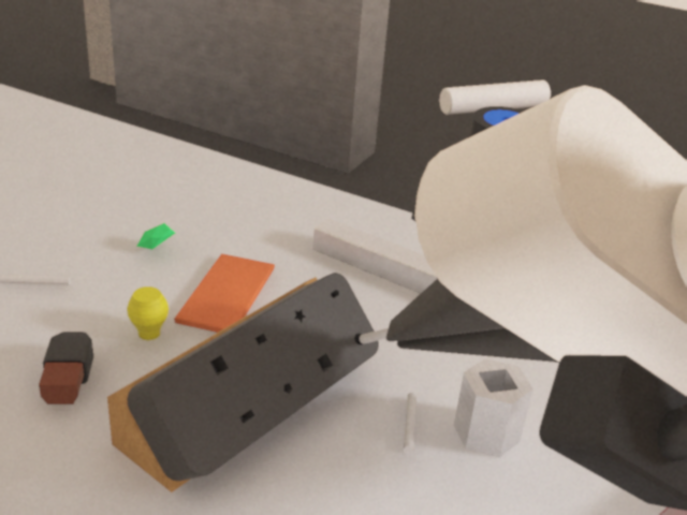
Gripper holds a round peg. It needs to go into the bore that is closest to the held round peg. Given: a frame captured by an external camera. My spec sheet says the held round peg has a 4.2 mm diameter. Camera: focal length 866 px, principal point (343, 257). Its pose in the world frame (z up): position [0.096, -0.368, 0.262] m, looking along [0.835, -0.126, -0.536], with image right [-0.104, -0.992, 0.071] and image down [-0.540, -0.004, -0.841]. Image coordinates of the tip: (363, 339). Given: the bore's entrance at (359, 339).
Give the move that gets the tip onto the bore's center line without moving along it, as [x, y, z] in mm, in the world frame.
[0.0, 0.9, 0.6]
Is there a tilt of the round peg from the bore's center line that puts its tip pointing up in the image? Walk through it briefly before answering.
Tip at (363, 339)
10 mm back along its center line: (377, 335)
If it were straight, that would be at (377, 334)
The difference has a component of 1.3 px down in the image
At about 2.28 px/mm, that's 1.3 / 2.28 = 0.6 mm
Its tail end leans asin(0.6 / 10) = 3° that way, so its tip points up in the image
Final answer: yes
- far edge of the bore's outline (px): (363, 337)
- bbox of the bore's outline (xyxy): [354, 333, 364, 345]
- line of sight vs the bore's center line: 41°
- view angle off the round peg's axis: 40°
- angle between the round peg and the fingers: 0°
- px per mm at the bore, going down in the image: 2.2
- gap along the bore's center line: 1.7 mm
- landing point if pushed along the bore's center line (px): (361, 340)
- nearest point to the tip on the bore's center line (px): (361, 338)
